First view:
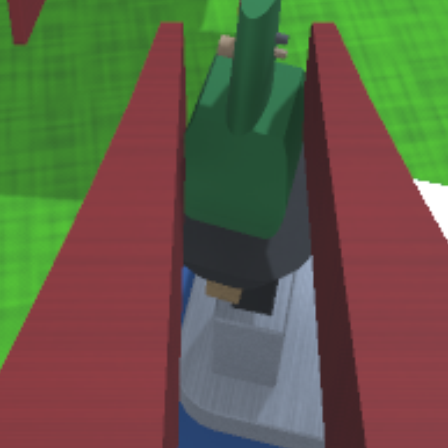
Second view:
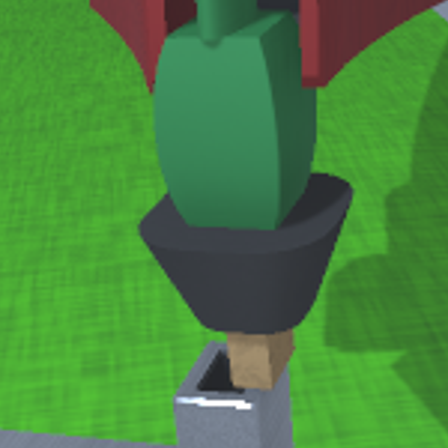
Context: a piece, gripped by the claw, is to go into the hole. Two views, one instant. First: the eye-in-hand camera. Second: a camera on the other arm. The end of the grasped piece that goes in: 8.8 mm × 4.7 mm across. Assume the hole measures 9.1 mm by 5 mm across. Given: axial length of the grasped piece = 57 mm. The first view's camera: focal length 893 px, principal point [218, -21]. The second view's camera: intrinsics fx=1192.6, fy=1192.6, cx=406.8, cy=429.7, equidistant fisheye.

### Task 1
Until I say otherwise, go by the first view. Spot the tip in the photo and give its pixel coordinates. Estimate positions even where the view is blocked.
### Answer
[229, 272]
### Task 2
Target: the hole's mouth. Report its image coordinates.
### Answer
[258, 278]
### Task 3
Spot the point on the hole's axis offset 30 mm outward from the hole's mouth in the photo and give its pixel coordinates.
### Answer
[270, 162]
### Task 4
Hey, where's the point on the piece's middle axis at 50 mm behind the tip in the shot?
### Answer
[257, 32]
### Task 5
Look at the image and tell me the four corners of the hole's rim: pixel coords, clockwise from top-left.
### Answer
[247, 245], [281, 252], [269, 313], [234, 305]
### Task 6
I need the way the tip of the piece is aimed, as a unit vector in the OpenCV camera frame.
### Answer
[-0.05, 0.72, 0.70]
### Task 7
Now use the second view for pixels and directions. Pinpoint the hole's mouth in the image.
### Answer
[231, 370]
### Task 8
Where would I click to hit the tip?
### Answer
[264, 369]
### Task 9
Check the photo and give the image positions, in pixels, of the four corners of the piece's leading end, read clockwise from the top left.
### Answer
[258, 349], [293, 352], [272, 390], [234, 386]
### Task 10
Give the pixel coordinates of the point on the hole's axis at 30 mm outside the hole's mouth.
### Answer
[210, 120]
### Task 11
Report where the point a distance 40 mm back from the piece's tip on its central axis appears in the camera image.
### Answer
[229, 28]
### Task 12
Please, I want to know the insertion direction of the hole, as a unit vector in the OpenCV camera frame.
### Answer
[0.01, 0.84, 0.54]
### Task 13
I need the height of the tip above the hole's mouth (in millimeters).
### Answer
0.4 mm
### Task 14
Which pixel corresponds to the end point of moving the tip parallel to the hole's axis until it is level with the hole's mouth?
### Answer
[265, 371]
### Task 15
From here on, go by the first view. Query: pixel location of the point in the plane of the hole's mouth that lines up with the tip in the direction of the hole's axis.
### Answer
[229, 274]
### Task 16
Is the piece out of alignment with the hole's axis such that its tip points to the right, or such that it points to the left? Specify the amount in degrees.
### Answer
Left, 1°
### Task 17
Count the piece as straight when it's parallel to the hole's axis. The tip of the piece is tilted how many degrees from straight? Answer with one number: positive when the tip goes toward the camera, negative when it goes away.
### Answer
+2°
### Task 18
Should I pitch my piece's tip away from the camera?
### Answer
Yes.
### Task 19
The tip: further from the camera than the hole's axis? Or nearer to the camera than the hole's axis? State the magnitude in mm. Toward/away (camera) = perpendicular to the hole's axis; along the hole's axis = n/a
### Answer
Further, 0.2 mm
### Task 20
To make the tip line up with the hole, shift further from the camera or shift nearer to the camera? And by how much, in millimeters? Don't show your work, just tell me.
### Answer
Nearer, 0.2 mm
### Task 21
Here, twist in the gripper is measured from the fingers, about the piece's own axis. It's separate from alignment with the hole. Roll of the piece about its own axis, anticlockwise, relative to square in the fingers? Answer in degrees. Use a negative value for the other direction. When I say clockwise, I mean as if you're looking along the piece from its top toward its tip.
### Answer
-16
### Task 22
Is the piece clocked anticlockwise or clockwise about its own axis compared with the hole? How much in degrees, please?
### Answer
Clockwise, 3°
